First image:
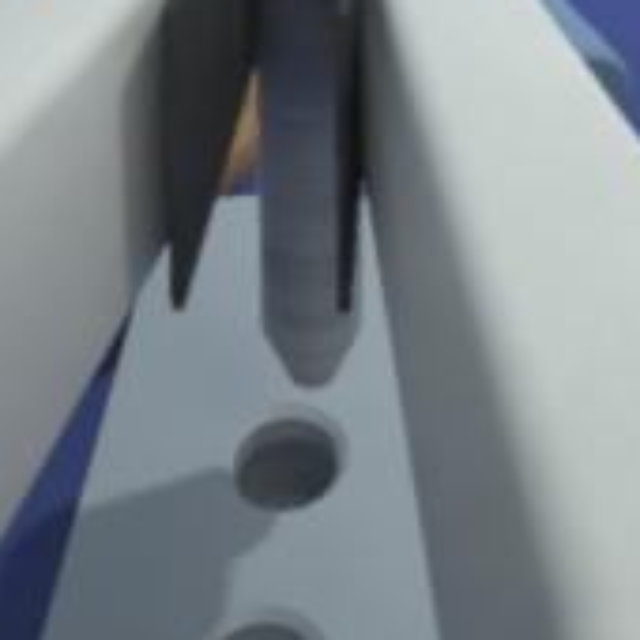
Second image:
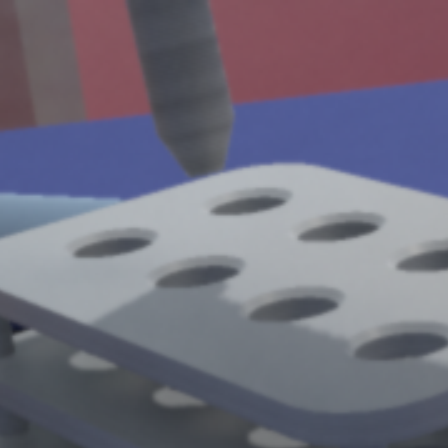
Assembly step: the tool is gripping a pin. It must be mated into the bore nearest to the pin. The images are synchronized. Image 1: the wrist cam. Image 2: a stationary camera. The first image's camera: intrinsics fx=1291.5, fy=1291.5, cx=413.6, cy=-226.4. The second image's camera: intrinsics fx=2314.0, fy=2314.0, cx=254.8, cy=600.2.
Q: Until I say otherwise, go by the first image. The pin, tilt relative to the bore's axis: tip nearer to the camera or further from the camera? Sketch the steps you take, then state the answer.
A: Tip at [312, 373]
30 mm back along its center line: [310, 97]
If it were straight, that would be at [303, 128]
The difference has a component of 34.9 px further from the camera
At about 6.71 px/mm, that's 34.9 / 6.71 = 5.2 mm
Its back end leans asin(5.2 / 30) = 10° that way, so its tip points nearer to the camera
Answer: nearer

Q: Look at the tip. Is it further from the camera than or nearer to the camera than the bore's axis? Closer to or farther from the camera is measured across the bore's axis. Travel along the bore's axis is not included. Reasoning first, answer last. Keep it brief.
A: The first image: tip at [312, 373], bore at [285, 455]
The second image: tip at [206, 173], bore at [196, 271]
Let g be the gap along the axis, d the offset away from the first image's camera, and s the offset to the right in the first image
s ≈ 3.1 mm
In the first image it looks 7.0 mm out along the axis: 0.64 g + 0.77 d - 0.01 s = 7.0
In the second image it looks 12.1 mm out along the axis: 0.96 g + 0.23 d + 0.17 s = 12.1
Solving: g = 12.3 mm, d = -1.1 mm
Answer: nearer

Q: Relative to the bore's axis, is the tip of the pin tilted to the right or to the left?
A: left
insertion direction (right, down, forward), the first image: [0.00, 0.92, 0.39]
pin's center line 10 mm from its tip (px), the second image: [188, 94]
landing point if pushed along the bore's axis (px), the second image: [219, 265]
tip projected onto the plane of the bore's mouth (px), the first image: [316, 461]

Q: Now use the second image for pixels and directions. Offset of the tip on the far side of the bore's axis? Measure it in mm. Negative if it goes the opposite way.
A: 1.1

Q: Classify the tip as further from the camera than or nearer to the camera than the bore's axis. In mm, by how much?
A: 1.1 mm further
